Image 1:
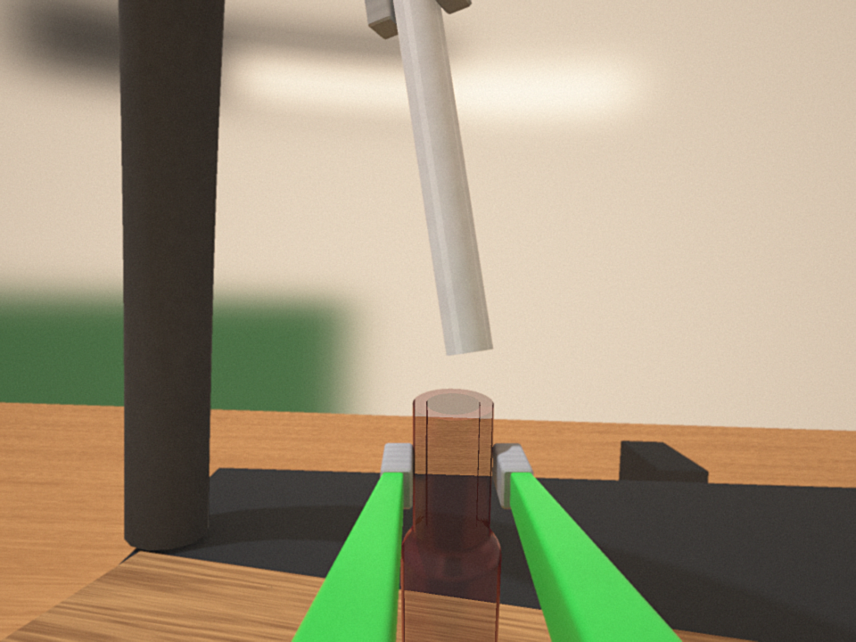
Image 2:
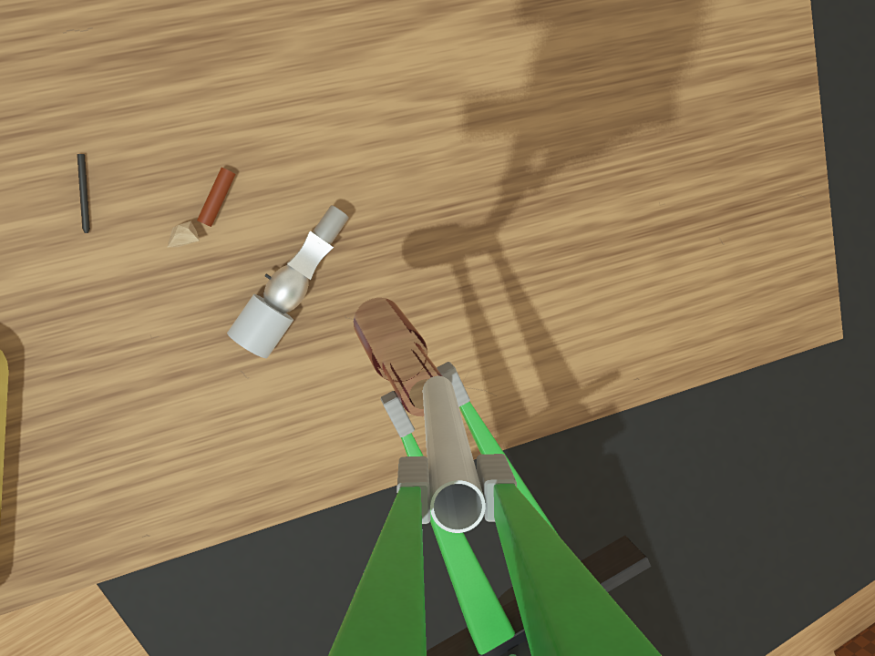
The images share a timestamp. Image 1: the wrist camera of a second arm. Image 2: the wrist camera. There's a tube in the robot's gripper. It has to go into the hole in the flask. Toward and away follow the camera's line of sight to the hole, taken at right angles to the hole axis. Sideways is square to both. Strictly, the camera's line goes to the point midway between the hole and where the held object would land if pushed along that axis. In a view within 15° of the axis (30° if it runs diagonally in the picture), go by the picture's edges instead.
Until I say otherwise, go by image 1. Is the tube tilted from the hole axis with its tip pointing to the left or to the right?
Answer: Right
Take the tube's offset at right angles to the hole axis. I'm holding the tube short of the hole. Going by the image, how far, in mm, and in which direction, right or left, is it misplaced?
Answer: 3.5 mm, right
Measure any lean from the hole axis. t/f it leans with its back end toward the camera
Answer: false
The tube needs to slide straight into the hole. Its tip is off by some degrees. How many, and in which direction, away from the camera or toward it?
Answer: 17 degrees, toward the camera.
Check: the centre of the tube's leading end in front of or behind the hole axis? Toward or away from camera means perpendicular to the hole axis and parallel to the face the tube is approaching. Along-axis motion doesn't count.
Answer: Behind
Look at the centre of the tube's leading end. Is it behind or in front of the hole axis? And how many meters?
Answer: 0.0051 m behind
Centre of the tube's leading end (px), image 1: (469, 352)
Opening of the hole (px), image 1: (453, 403)
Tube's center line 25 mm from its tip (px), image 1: (453, 243)
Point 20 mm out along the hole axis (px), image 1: (454, 316)
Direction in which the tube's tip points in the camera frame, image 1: [0.15, 0.99, -0.04]
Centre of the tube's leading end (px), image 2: (438, 391)
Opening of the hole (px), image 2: (425, 394)
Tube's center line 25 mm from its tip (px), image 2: (441, 410)
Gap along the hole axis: 0.0104 m
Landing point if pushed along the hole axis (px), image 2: (429, 378)
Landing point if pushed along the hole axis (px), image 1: (468, 395)
